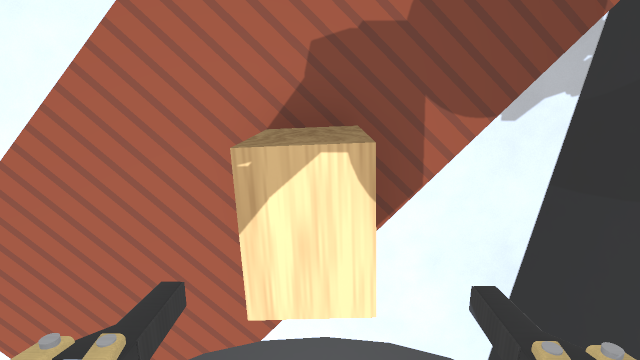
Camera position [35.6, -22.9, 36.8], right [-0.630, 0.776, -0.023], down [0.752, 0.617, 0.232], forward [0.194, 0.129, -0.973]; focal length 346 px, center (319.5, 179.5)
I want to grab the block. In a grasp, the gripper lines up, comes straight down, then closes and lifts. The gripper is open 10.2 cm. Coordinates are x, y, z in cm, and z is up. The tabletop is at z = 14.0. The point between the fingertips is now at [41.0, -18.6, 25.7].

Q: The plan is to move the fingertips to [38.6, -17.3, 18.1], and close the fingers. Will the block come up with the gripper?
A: No.

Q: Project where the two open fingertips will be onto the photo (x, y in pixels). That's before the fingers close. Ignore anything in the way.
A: [280, 204] and [461, 205]
